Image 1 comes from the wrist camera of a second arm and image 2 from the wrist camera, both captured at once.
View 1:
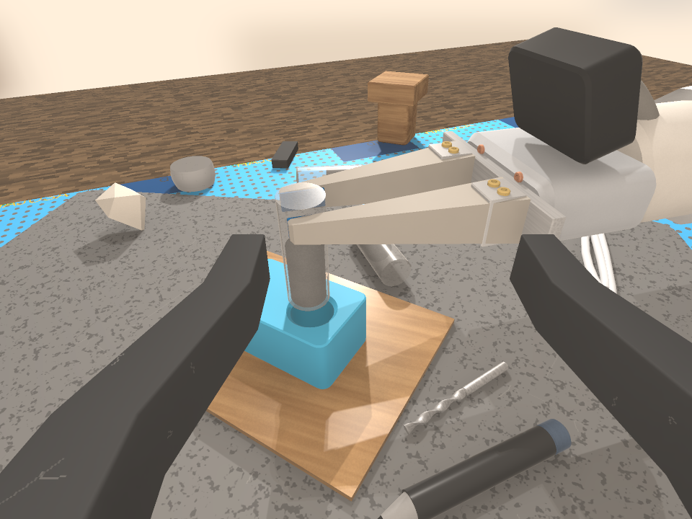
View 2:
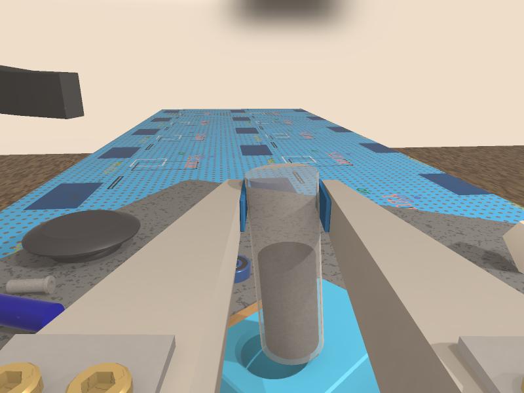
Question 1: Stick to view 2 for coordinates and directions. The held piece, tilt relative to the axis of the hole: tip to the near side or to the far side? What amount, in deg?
0 degrees

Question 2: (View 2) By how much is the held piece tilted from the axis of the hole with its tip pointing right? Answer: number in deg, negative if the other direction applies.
5

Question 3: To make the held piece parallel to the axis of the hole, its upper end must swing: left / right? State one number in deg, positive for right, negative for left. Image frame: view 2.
5
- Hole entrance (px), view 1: (312, 308)
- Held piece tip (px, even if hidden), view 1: (309, 296)
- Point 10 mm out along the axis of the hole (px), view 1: (310, 294)
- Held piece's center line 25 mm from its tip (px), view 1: (306, 261)
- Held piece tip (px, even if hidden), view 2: (292, 343)
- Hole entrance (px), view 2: (272, 349)
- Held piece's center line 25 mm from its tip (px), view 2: (288, 282)
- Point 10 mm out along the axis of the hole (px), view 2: (273, 326)
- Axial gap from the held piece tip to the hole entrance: 2.5 mm
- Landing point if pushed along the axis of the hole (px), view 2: (292, 349)
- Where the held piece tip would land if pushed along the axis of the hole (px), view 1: (309, 300)

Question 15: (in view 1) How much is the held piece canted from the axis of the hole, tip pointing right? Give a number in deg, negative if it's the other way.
-1
